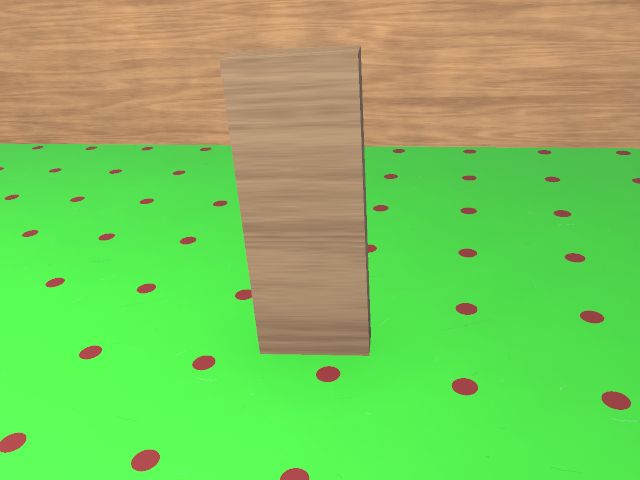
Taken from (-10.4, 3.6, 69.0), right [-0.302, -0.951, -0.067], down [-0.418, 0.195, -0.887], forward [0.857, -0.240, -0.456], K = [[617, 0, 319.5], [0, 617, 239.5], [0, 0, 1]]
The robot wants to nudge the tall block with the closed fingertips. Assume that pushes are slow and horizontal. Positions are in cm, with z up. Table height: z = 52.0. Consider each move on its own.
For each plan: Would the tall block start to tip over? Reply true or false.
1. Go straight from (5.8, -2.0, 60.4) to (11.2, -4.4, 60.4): true
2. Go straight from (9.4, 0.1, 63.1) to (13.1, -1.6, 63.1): true
